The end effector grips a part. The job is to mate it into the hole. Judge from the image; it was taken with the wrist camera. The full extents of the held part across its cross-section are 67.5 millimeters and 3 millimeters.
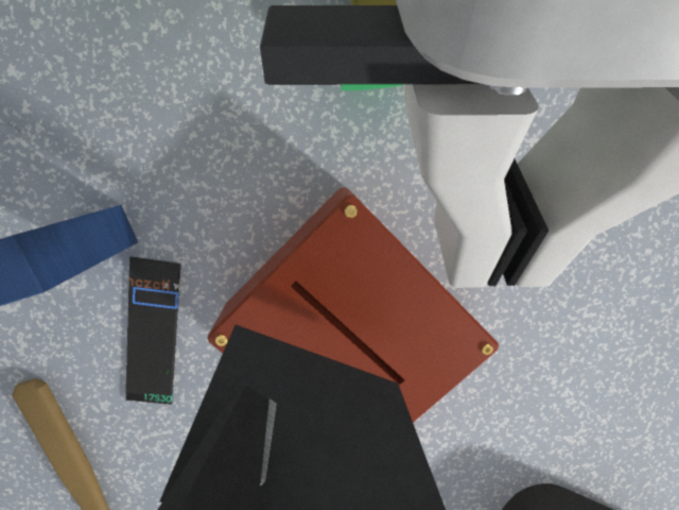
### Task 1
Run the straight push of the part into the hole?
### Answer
Not yet. Roll the part 21° clockwise, as seen from its back end. Shift the part 0.0140 m to the right and 0.0022 m further from the camera. Then slide it straight in.

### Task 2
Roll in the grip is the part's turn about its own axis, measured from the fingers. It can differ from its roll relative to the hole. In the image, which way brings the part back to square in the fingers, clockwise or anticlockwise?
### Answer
clockwise

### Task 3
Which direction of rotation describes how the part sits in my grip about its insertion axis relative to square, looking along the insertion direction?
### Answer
Counterclockwise
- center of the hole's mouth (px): (350, 335)
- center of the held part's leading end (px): (318, 357)
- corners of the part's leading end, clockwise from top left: (235, 323), (398, 382), (394, 388), (232, 330)
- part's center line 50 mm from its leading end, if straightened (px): (321, 453)
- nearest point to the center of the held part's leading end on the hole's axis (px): (354, 358)
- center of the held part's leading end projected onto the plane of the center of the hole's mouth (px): (317, 335)
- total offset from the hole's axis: 0.0141 m
